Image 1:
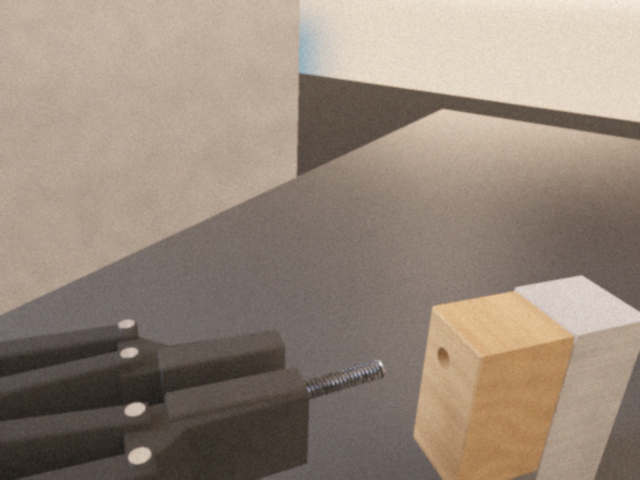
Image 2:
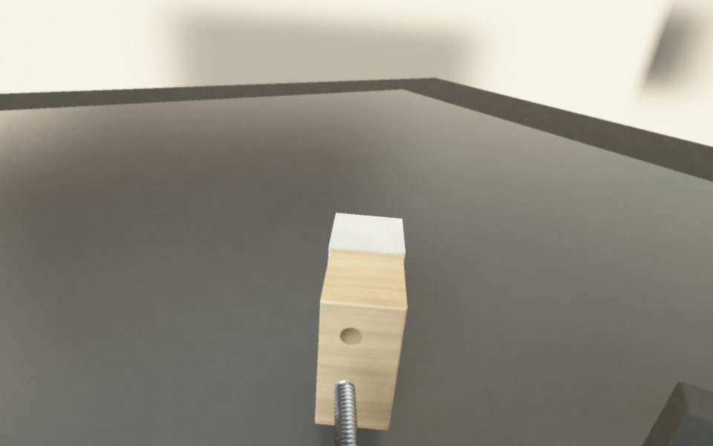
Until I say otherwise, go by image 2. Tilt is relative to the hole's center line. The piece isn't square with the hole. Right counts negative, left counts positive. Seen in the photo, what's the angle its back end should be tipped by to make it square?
5°
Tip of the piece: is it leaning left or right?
Left.
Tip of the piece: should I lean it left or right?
Right.
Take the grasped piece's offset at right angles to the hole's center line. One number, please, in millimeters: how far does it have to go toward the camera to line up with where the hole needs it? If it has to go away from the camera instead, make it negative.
-1.1 mm
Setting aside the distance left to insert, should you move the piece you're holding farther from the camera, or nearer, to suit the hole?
Farther
